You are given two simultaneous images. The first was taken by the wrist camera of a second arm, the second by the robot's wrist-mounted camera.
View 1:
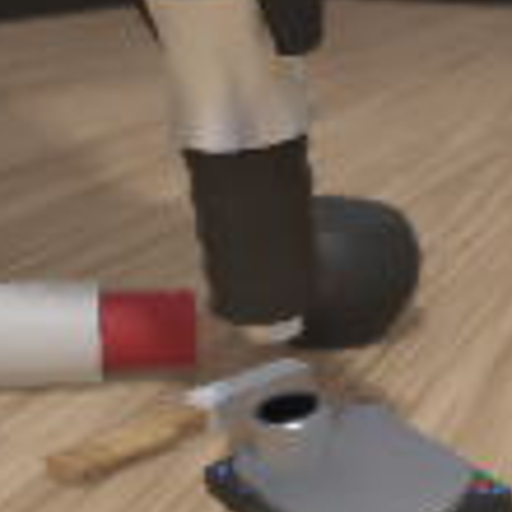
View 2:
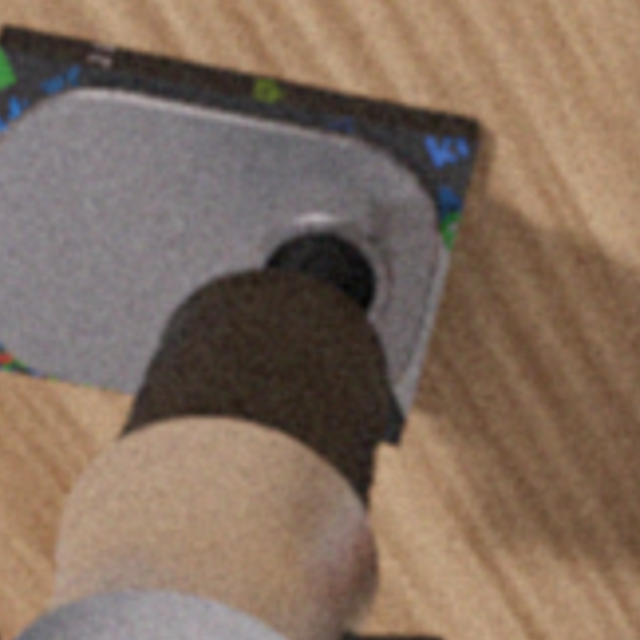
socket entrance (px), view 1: (288, 407)
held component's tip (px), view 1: (273, 328)
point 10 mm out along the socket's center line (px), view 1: (278, 362)
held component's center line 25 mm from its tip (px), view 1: (254, 201)
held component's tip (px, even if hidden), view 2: (280, 346)
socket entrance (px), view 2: (318, 286)
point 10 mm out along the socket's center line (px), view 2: (317, 326)
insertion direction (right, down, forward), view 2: [0.05, -0.42, 0.91]
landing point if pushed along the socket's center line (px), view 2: (284, 268)
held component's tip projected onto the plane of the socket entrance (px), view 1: (292, 416)
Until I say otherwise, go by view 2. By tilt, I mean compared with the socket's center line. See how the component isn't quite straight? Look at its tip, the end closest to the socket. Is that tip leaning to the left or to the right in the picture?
Right
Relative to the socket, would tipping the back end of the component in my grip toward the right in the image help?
Yes
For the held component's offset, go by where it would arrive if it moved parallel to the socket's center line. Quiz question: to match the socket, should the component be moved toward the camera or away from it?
Away from it
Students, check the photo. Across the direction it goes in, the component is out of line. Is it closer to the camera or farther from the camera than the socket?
Closer
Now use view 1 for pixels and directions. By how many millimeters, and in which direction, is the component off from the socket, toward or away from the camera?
4 mm toward the camera
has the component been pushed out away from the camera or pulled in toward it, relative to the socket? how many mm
pulled in toward the camera, 4 mm
